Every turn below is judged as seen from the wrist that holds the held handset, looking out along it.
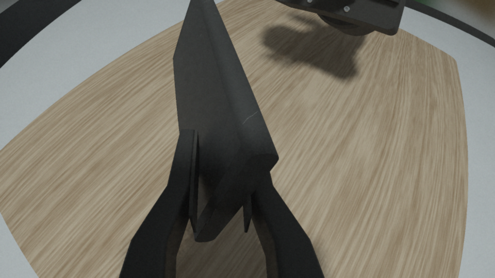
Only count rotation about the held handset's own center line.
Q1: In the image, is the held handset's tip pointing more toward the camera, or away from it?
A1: away
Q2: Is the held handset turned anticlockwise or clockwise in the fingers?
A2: clockwise
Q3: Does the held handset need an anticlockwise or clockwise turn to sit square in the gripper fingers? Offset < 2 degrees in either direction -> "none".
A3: anticlockwise
